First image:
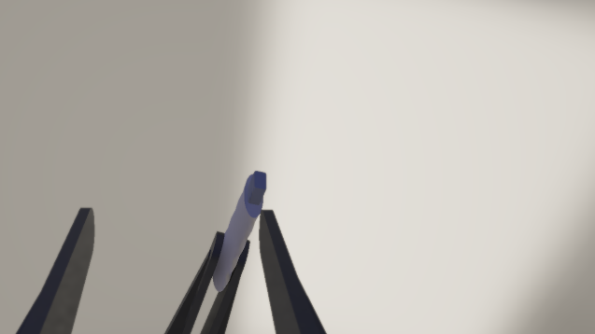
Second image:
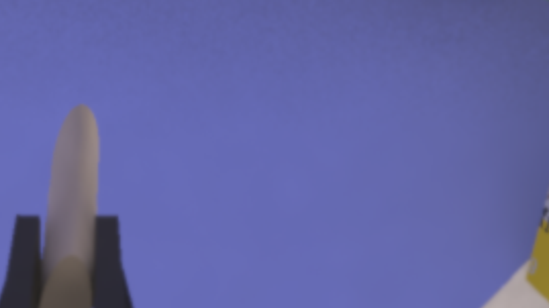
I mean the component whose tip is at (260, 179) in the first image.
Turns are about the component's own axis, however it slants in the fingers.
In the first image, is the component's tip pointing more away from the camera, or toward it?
toward
